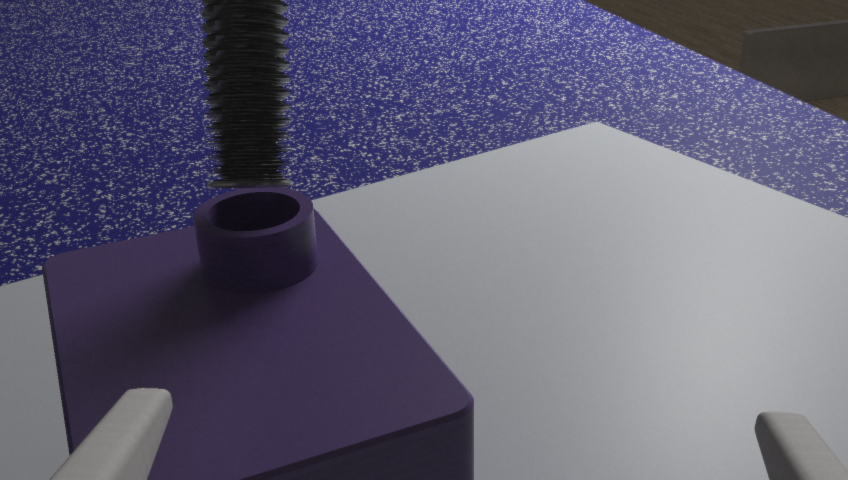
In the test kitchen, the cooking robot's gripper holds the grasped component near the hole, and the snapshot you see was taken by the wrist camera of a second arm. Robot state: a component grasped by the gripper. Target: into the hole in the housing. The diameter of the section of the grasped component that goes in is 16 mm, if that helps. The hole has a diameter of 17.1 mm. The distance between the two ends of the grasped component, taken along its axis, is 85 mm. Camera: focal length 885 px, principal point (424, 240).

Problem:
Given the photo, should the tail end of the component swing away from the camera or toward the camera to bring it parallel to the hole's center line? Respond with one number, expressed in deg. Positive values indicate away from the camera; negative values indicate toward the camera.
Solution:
-23
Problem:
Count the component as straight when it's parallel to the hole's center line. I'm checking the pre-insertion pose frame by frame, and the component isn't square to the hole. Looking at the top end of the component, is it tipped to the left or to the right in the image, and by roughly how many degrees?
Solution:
To the right, about 5°
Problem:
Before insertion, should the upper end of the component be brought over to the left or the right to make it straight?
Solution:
left
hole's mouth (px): (253, 210)
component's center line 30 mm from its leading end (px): (245, 21)
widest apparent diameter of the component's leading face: 80 px
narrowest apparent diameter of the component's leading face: 0 px
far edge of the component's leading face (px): (249, 188)
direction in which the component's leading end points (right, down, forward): [0.02, 1.00, 0.06]
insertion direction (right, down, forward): [0.03, 0.89, 0.45]
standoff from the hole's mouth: 4.5 mm
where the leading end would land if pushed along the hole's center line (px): (253, 210)
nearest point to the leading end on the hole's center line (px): (250, 188)
